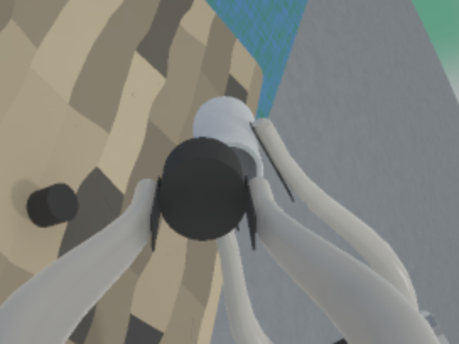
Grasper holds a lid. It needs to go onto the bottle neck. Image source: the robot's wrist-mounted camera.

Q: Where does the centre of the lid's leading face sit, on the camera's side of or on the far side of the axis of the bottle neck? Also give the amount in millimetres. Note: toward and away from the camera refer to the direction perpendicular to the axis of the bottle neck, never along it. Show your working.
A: Leading end at (202, 174), bottle neck at (231, 171)
Gap along the axis ≈ 3.6 mm
Pushed straight on, it lands at (202, 171)
Its miss has a component of 3.2 px towards the camera
Scale that way ≈ 2.97 px/mm
Offset = 3.2 / 2.97 = 1.1 mm
Answer: 1.1 mm to the camera's side

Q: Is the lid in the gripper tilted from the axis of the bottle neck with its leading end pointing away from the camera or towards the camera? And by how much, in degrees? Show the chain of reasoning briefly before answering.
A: Leading end at (202, 174)
20 mm back along its center line: (202, 197)
If it were straight, that would be at (202, 197)
The difference has a component of 0.0 px away from the camera
At about 3.31 px/mm, that's 0.0 / 3.31 = 0.0 mm
Its back end leans asin(0.0 / 20) = 0° that way
Answer: 0°
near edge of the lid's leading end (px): (198, 136)
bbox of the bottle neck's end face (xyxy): [201, 142, 261, 200]
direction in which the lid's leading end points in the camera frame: [0.01, -0.38, 0.92]
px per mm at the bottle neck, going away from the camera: 3.0
